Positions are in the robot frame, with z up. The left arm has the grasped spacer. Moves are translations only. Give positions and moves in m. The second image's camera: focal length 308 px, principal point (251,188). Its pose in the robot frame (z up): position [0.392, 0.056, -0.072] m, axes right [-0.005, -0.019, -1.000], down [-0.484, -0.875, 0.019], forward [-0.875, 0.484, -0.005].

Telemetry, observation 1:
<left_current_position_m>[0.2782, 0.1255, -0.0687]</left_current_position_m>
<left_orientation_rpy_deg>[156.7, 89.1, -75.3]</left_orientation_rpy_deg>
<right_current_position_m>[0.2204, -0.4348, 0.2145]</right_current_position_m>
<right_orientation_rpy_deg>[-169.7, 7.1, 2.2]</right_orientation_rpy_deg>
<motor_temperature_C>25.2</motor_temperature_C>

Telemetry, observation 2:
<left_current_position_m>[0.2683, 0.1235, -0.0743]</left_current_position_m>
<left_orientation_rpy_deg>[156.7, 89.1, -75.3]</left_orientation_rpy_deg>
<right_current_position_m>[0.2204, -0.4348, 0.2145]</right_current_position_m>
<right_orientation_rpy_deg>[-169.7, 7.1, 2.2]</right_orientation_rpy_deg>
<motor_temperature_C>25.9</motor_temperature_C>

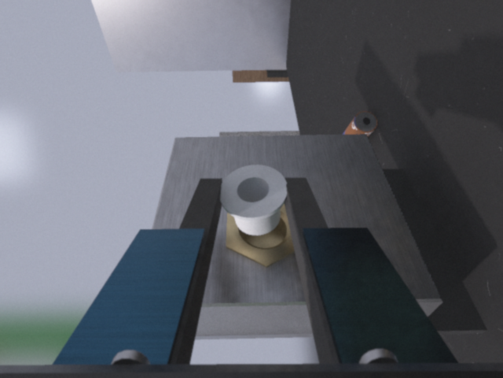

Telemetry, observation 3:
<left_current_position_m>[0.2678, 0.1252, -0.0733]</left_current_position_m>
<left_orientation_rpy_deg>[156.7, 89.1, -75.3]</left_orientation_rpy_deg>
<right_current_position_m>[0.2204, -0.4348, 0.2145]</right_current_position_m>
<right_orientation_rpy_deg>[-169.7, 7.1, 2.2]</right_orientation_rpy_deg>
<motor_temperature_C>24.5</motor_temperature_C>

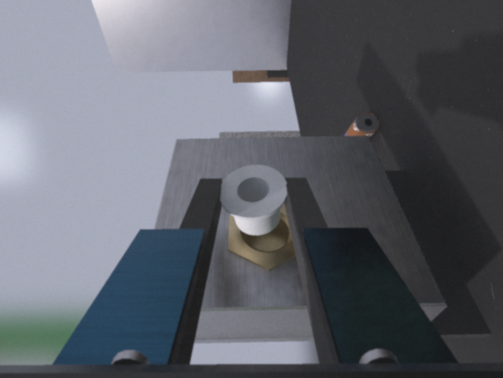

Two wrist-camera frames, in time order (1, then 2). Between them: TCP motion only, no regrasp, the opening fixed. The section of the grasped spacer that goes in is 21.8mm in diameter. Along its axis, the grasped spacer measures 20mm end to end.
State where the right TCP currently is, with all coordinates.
[0.2204, -0.4348, 0.2145]
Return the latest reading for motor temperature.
24.5 C
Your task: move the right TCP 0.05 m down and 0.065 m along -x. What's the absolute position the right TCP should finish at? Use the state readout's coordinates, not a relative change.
[0.1554, -0.4348, 0.1645]
